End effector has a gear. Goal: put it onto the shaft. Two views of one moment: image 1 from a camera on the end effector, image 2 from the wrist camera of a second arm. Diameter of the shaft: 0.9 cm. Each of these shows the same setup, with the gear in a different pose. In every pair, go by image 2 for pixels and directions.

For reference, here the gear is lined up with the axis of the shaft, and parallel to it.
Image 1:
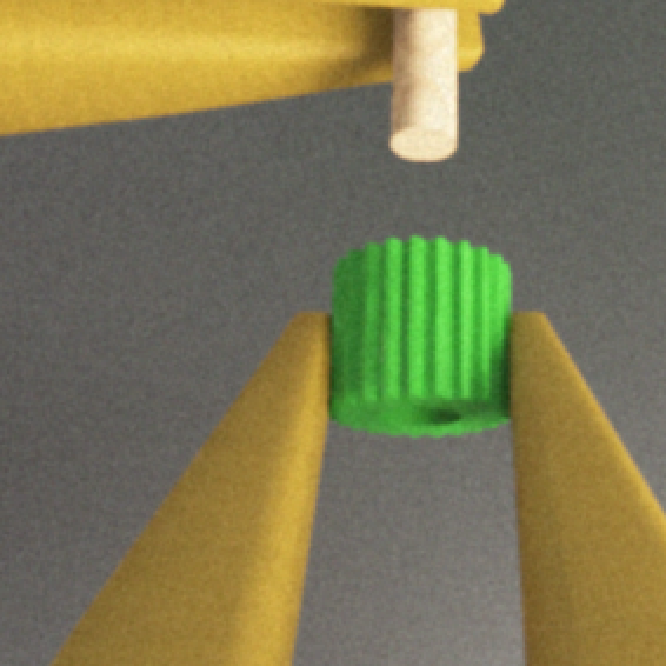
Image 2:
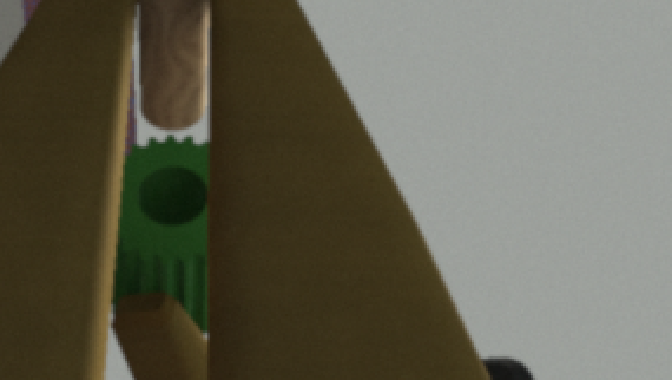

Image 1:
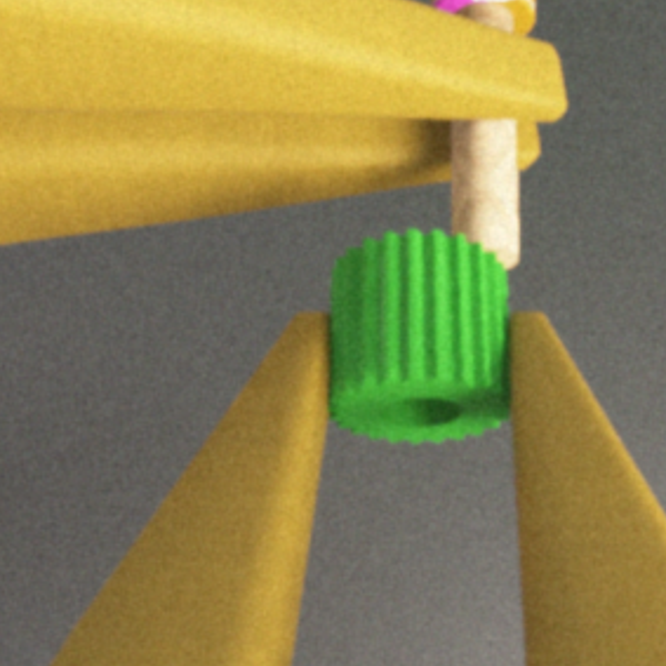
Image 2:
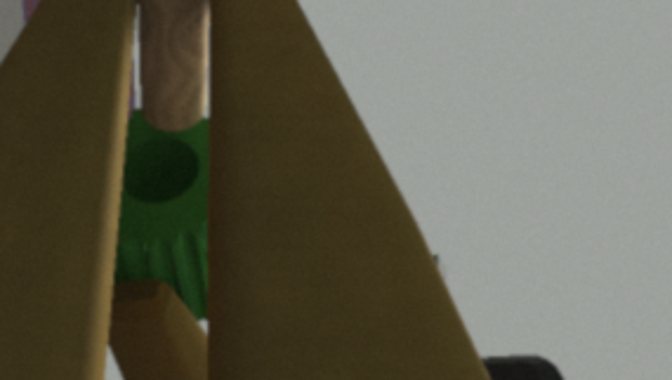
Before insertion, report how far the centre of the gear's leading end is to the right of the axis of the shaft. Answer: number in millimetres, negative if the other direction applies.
-2
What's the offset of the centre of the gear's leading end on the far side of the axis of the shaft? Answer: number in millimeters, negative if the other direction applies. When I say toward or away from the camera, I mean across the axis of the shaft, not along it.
-9
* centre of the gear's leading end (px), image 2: (159,169)

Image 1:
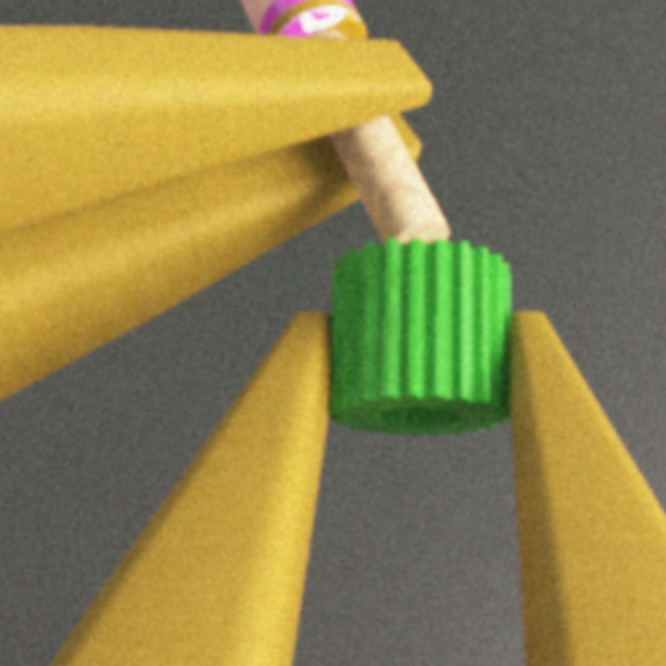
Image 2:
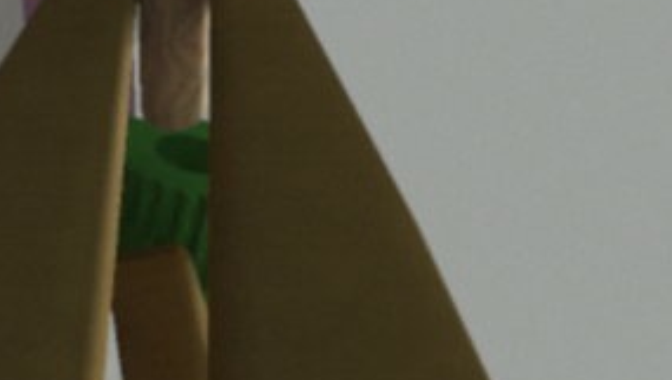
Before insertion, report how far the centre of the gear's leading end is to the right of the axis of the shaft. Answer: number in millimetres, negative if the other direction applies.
+3
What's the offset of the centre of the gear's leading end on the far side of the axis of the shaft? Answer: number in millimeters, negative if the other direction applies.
-3
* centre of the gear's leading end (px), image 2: (192,153)
